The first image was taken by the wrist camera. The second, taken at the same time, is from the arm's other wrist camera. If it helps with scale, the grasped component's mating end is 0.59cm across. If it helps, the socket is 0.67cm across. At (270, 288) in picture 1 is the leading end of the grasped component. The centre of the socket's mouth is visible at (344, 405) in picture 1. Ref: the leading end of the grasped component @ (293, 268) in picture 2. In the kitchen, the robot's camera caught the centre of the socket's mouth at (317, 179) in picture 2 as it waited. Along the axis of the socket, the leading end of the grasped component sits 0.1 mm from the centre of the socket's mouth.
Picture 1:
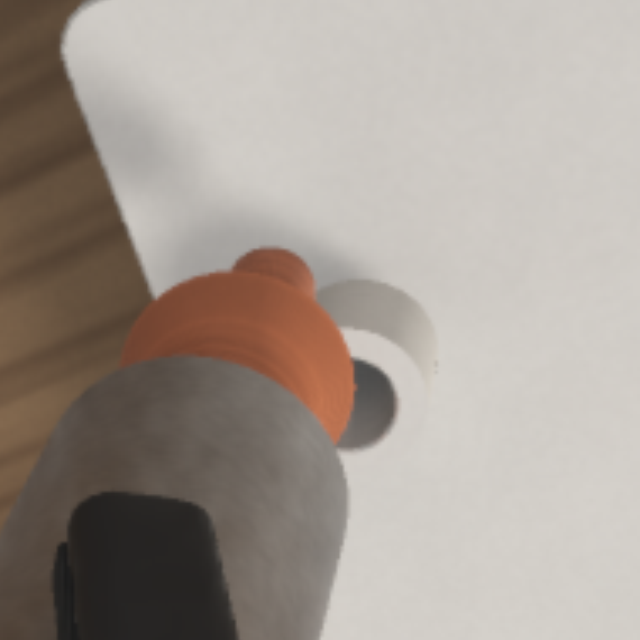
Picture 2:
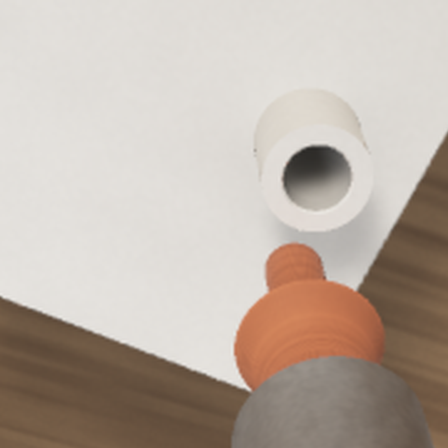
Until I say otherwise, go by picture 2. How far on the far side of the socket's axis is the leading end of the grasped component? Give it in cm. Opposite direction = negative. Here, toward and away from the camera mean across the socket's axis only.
0.9
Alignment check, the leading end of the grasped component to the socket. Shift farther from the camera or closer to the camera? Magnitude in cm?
0.9 cm closer
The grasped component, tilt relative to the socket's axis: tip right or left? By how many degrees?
0.0°
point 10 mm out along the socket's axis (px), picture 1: (326, 471)
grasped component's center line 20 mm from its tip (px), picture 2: (315, 375)
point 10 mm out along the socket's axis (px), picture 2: (330, 227)
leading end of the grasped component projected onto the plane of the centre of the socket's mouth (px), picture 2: (293, 267)
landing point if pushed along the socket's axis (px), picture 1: (271, 287)
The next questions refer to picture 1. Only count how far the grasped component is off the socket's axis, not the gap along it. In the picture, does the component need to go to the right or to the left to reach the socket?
It needs to go to the right.
